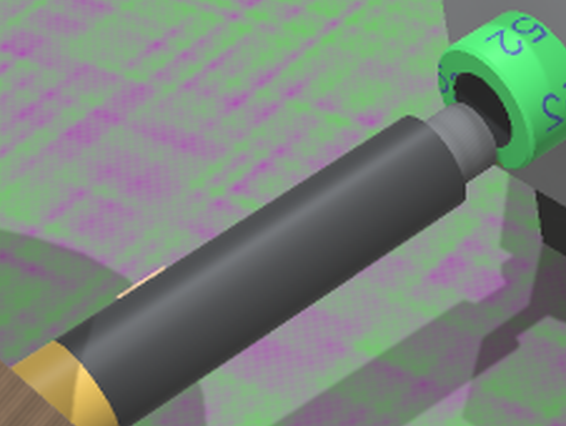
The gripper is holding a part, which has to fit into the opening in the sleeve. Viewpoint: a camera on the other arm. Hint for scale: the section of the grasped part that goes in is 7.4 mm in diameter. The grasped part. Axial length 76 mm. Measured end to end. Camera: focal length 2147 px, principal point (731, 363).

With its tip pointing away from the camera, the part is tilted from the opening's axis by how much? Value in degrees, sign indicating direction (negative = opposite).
-4
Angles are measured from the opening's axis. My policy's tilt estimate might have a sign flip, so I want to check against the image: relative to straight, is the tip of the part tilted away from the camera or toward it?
The tip is tilted toward the camera.
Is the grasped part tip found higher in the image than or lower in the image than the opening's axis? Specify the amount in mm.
lower, 1.5 mm
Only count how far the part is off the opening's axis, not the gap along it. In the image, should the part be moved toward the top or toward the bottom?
Top
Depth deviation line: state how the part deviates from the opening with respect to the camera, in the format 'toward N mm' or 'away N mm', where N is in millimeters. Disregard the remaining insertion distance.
away 3.2 mm
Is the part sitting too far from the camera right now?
Yes
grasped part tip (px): (474, 133)
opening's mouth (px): (482, 110)
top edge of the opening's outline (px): (459, 73)
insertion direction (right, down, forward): [0.68, -0.53, 0.51]
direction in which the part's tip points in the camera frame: [0.71, -0.55, 0.44]
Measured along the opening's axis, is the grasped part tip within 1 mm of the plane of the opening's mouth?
yes
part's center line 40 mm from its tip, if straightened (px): (152, 341)
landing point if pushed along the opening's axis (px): (477, 131)
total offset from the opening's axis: 3.6 mm
